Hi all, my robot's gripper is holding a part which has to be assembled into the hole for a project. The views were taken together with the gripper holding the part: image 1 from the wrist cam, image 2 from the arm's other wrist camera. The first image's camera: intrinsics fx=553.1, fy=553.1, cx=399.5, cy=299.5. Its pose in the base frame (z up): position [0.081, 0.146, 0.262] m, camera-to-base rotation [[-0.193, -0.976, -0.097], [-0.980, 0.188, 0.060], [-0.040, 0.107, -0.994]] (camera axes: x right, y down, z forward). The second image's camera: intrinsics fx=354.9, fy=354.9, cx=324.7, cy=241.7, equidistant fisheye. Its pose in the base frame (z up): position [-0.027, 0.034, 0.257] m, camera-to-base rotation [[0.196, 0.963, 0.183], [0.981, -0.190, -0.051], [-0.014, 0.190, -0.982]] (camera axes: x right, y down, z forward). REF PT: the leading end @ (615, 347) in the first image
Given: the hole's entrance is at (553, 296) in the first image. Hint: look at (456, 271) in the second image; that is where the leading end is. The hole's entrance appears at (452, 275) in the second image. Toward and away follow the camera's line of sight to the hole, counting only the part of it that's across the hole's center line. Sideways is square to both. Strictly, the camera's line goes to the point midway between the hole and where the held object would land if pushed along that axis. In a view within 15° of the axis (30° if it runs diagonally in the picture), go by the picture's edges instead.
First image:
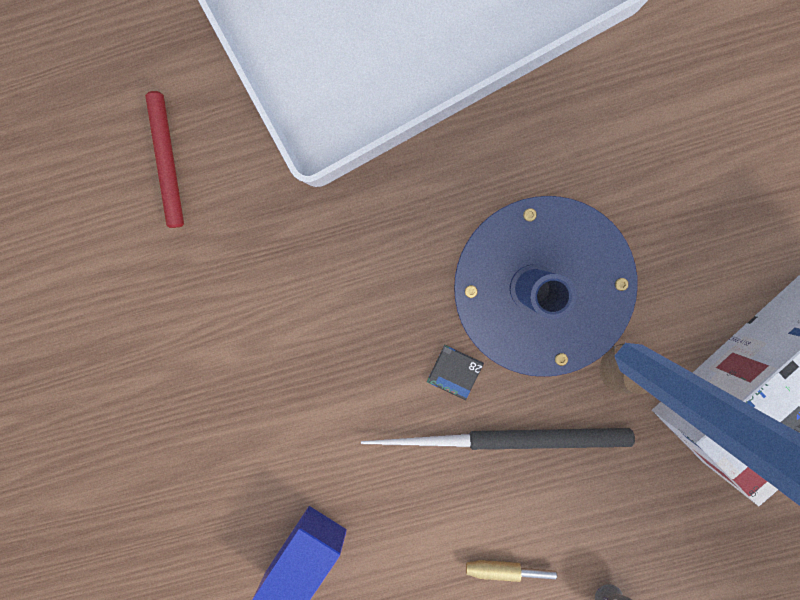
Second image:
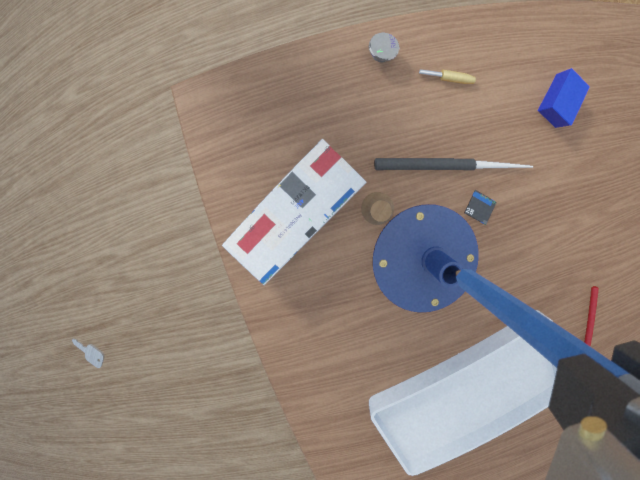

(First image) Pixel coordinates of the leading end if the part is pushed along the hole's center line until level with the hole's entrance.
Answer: (582, 329)
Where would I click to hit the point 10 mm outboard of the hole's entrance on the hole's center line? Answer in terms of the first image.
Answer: (559, 299)
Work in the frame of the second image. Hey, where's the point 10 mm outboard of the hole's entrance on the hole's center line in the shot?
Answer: (457, 279)
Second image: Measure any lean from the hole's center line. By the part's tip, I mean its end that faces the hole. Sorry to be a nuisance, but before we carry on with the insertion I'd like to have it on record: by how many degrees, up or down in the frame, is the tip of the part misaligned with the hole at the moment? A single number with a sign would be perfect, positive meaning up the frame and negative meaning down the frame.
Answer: -2°
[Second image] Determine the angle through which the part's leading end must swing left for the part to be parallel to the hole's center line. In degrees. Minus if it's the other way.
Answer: 1
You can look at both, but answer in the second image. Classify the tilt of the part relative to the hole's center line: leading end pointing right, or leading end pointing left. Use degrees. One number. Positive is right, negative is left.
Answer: 1
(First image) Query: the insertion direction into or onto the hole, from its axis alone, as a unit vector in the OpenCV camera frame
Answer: [0.04, -0.11, 0.99]
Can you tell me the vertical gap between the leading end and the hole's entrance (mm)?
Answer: 38.0
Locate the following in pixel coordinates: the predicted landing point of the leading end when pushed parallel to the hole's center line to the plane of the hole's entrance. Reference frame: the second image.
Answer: (436, 255)
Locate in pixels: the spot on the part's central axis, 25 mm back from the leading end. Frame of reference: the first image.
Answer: (647, 368)
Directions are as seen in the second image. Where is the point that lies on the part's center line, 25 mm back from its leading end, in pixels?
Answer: (473, 283)
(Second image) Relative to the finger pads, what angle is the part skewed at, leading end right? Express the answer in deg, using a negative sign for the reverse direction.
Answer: 0
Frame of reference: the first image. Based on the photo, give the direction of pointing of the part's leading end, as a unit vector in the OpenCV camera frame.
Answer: [0.03, -0.15, 0.99]
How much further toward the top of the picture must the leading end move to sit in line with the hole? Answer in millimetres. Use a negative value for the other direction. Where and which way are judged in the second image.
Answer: -13.0
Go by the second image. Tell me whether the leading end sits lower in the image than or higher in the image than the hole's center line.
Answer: higher
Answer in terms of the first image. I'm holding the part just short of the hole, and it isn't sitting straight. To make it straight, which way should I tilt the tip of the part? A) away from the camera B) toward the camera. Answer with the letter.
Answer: A
